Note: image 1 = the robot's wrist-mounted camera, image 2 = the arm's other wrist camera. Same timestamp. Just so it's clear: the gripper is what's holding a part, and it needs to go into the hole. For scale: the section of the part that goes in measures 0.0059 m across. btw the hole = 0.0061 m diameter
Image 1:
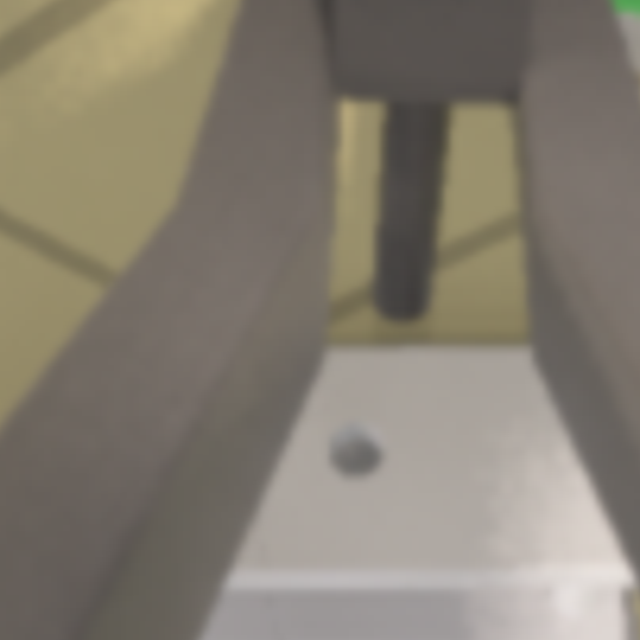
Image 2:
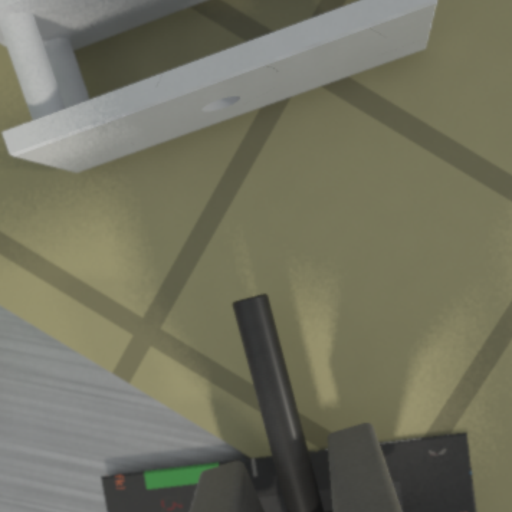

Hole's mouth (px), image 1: (356, 450)
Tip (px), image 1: (401, 297)
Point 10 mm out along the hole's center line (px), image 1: (353, 403)
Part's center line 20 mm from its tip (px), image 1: (412, 173)
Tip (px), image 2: (249, 297)
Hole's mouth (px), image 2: (221, 104)
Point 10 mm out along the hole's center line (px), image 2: (242, 167)
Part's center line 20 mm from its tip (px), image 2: (281, 418)
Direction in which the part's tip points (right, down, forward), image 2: [-0.25, -0.96, -0.11]
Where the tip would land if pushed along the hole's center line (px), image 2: (189, 116)
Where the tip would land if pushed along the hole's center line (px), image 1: (405, 443)

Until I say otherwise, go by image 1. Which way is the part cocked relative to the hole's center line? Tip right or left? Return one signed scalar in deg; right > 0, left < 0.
-3.5

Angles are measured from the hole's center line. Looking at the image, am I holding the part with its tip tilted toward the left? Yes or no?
Yes

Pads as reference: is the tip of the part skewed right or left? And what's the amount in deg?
3.5 deg left

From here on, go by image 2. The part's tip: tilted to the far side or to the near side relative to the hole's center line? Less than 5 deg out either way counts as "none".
none
